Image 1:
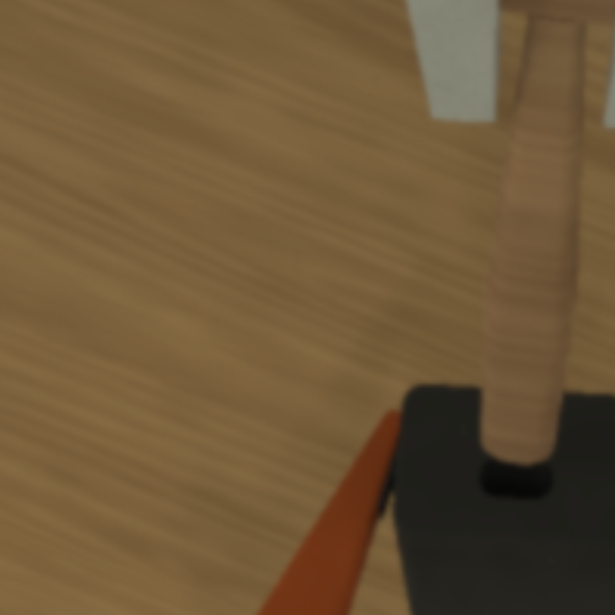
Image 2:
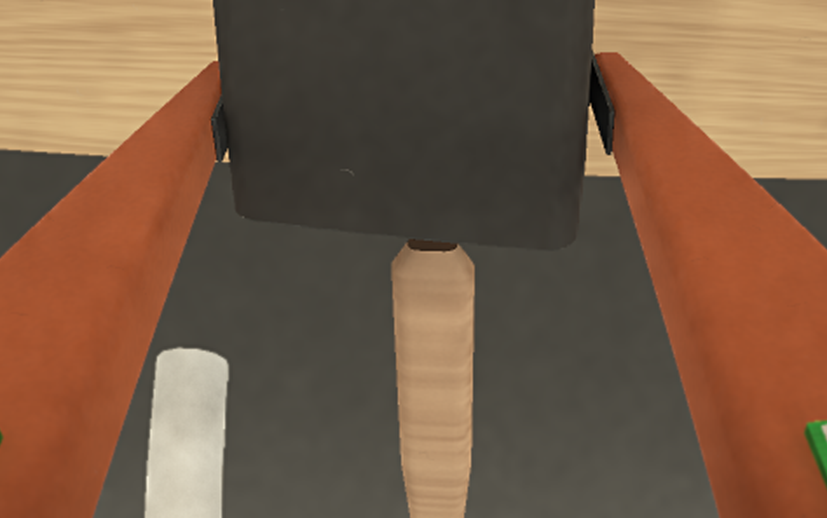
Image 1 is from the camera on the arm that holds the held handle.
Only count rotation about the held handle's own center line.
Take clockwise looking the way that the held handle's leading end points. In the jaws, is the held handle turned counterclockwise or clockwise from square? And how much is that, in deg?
6° clockwise
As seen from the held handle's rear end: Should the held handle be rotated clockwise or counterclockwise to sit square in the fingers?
Counterclockwise
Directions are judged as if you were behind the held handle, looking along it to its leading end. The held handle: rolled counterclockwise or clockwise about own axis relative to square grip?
Clockwise
